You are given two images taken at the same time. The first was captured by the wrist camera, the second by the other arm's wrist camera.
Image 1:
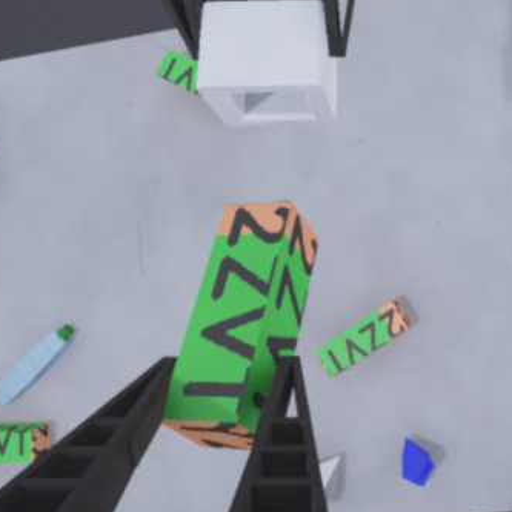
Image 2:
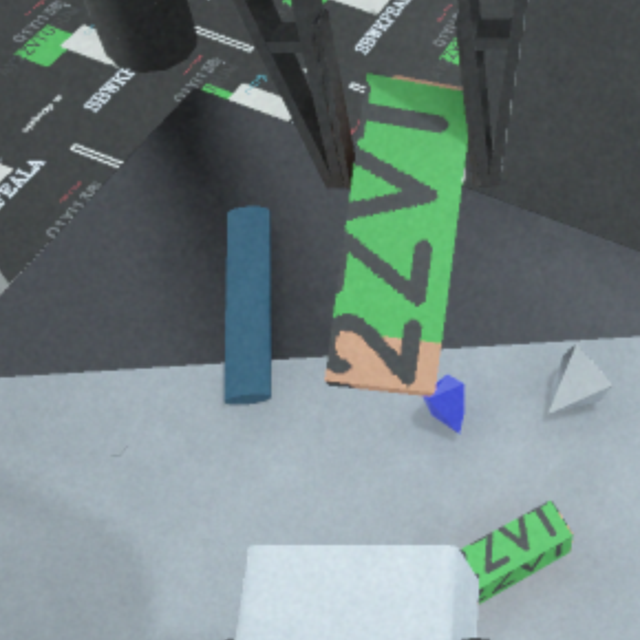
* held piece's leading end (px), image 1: (273, 220)
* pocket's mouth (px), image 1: (271, 107)
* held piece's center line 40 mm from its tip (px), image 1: (224, 409)
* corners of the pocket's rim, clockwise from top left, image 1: (225, 95), (301, 93), (312, 118), (243, 119)
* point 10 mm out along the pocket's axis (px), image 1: (269, 150)
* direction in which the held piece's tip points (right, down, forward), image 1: [0.12, -0.80, 0.58]
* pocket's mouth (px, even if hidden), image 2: (372, 565)
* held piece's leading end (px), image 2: (378, 390)
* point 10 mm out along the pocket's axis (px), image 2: (379, 494)
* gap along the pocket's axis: 25.6 mm
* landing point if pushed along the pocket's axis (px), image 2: (360, 565)
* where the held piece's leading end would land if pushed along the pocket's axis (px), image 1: (278, 107)
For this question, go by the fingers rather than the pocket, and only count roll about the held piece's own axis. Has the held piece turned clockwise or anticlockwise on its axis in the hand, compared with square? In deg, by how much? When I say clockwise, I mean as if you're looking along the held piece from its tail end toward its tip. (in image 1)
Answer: anticlockwise, 15.5 degrees
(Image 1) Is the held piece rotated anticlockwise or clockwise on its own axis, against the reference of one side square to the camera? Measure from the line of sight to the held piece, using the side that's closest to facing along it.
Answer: anticlockwise
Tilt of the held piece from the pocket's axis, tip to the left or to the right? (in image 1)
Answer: right
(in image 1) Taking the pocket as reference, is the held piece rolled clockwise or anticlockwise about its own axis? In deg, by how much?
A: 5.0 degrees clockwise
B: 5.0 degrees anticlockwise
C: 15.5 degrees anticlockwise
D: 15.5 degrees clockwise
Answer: C
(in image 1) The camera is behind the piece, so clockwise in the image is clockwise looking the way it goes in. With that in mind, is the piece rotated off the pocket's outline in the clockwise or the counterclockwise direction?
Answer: It's rotated off in the counterclockwise direction.
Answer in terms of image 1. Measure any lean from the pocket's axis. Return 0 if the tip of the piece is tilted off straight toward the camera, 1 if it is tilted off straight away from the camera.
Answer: 1
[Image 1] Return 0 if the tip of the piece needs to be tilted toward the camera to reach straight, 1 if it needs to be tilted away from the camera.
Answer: 0
